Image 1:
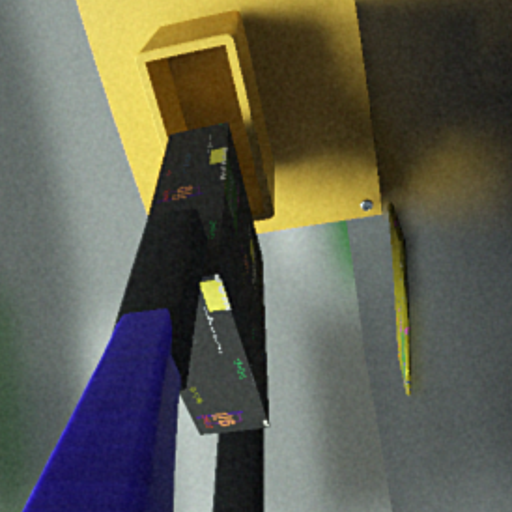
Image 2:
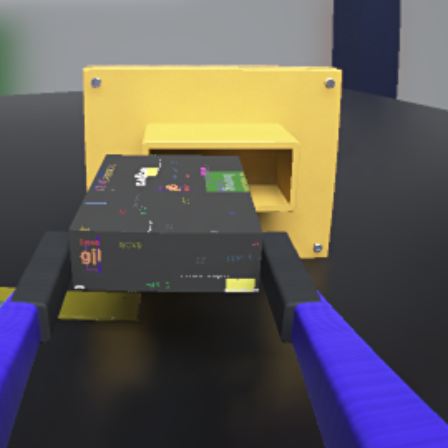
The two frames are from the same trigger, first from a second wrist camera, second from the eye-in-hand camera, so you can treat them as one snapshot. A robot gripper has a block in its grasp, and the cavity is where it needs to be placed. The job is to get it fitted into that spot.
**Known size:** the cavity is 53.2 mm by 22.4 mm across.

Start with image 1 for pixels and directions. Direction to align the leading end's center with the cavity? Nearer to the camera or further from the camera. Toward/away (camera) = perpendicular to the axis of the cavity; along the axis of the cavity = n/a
Nearer
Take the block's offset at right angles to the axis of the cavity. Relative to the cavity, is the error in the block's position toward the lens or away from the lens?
Away from the lens
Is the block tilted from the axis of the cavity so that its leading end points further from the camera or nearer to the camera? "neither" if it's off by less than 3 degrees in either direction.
neither
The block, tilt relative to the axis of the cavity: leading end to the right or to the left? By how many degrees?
Left, 2.7 degrees
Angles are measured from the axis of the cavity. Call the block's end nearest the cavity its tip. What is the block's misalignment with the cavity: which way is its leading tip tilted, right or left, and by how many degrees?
Left, 2.7 degrees
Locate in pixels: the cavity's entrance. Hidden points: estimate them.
(208, 141)
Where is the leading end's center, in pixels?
(218, 199)
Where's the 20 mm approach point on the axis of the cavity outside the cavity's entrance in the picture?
(200, 174)
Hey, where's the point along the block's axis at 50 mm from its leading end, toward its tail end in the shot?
(210, 318)
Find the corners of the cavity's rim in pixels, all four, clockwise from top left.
(144, 62), (225, 44), (265, 213), (194, 224)
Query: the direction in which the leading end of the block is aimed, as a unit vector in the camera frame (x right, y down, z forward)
[-0.01, -0.58, 0.81]
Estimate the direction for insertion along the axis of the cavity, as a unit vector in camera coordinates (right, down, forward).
[0.03, -0.56, 0.83]
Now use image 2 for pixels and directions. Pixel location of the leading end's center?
(171, 177)
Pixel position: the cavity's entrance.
(221, 178)
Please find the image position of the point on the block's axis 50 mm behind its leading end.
(167, 237)
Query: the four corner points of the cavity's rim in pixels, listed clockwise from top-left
(148, 148), (293, 148), (289, 205), (149, 207)
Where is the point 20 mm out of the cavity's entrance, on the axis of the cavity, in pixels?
(227, 196)
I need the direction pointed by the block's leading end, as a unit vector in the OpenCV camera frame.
[0.04, -0.22, 0.97]
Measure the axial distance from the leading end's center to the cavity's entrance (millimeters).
2.2 mm
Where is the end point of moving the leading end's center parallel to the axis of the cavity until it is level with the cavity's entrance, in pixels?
(171, 175)
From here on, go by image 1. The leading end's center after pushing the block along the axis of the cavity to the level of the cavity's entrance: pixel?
(219, 195)
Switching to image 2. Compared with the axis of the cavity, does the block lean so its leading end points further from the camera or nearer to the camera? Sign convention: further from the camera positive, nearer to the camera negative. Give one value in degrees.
-1.6
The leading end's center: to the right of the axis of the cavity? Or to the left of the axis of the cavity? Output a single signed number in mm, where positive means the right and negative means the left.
-17.6
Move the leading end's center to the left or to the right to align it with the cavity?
Right
